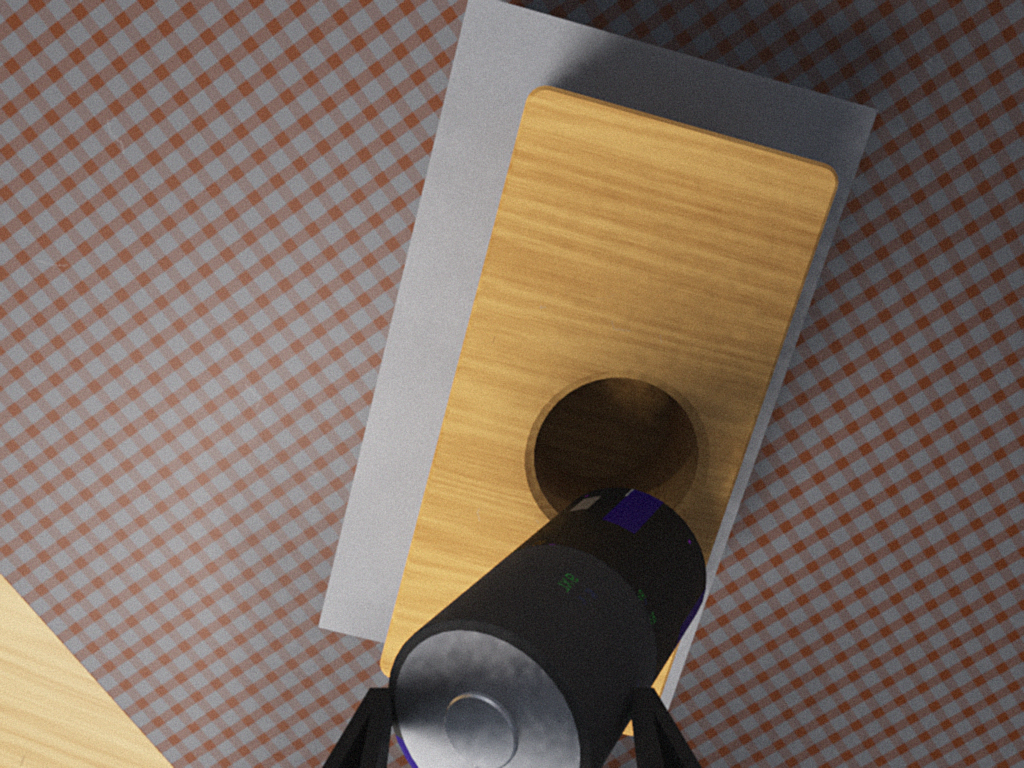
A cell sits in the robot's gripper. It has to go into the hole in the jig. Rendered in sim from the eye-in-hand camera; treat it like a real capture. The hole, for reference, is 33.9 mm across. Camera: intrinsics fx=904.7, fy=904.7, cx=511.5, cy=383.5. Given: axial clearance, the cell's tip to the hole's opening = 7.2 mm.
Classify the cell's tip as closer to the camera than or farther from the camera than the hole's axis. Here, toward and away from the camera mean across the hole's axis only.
Farther
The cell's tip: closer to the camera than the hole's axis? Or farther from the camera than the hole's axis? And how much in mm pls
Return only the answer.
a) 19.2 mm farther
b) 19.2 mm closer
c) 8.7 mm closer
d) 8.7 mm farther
a
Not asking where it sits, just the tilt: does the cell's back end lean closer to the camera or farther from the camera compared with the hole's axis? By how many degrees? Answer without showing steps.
9° closer
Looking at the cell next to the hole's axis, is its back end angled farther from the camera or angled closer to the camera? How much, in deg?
9° closer
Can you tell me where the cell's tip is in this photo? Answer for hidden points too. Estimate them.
(626, 565)
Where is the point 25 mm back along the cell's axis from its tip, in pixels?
(578, 618)
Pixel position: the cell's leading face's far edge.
(644, 641)
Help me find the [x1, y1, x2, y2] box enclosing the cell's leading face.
[551, 486, 706, 641]
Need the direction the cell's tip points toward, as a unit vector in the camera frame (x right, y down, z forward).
[0.44, -0.21, 0.87]
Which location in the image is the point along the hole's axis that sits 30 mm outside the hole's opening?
(636, 516)
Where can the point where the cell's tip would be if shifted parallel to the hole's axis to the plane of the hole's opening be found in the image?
(621, 550)
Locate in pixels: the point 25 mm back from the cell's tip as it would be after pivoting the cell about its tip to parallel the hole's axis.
(643, 627)
